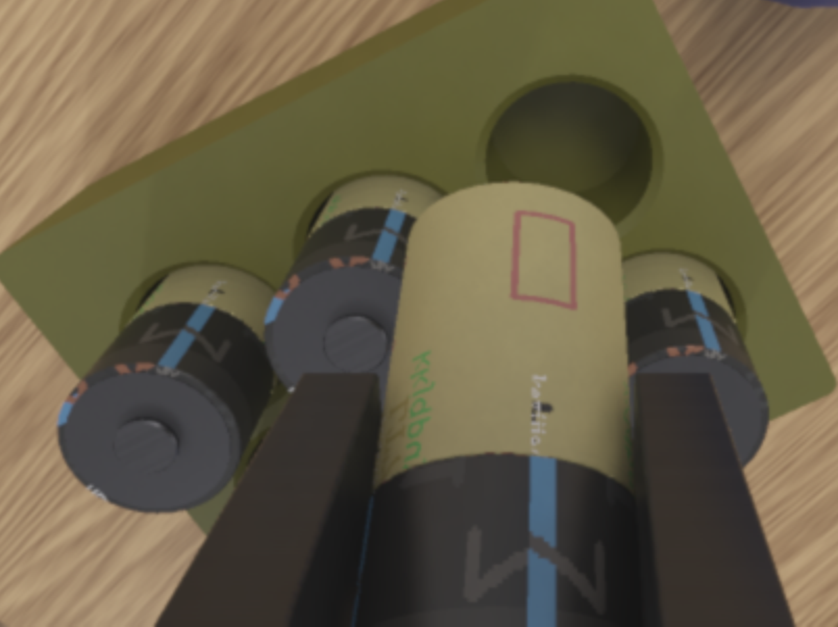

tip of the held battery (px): (515, 249)
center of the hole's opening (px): (569, 166)
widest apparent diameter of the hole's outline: 170 px
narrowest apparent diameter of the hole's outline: 158 px
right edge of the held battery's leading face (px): (619, 248)
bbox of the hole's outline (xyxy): [485, 84, 654, 243]
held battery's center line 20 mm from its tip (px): (508, 399)
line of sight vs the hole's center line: 20.4°
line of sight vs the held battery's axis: 52.9°
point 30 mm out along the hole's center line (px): (578, 243)
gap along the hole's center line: 38.5 mm
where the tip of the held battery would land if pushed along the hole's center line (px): (519, 147)
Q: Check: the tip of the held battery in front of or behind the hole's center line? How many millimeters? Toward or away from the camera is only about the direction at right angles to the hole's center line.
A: in front, 3.6 mm
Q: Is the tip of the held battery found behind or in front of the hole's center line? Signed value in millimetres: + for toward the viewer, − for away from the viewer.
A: 3.6
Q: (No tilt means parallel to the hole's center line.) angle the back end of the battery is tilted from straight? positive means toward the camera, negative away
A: -27.2°
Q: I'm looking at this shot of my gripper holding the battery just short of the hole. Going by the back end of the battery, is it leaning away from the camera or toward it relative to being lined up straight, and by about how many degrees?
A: Away from the camera, 27.2°
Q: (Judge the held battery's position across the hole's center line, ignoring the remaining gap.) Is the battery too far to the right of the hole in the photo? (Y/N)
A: N
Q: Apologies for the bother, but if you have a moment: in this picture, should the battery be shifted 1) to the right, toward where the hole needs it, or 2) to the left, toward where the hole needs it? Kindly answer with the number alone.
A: 1
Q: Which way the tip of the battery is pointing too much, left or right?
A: It points too much to the right.
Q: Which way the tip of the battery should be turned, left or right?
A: It should be turned to the left.
